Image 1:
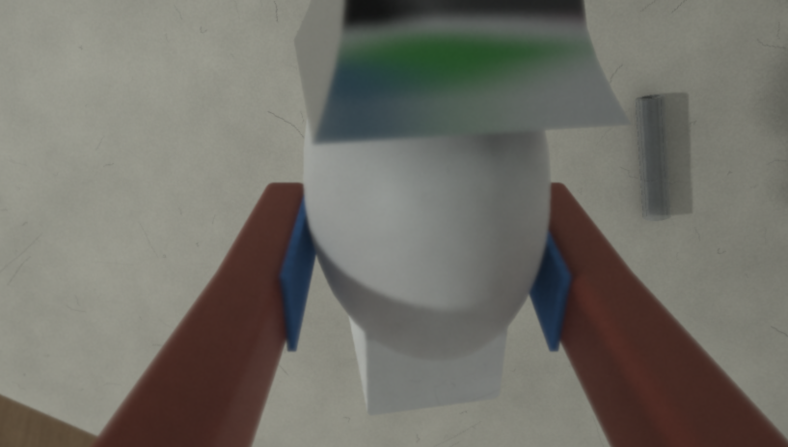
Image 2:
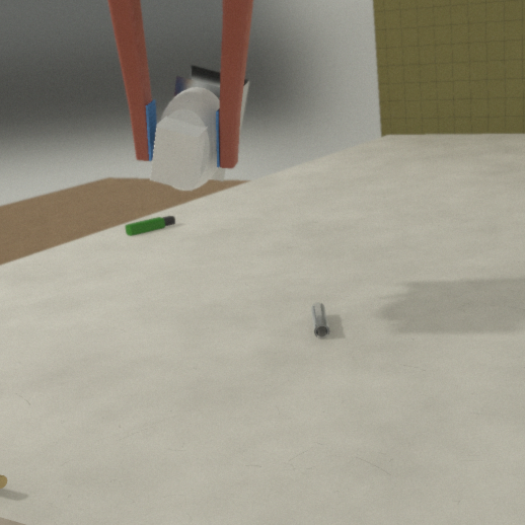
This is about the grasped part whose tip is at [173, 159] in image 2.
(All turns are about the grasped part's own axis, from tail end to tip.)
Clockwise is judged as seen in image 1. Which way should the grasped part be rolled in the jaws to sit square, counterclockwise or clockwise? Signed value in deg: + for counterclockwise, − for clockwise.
-10

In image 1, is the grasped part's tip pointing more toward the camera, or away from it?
Away

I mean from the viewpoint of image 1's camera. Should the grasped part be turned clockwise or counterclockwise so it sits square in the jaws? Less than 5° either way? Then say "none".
Clockwise
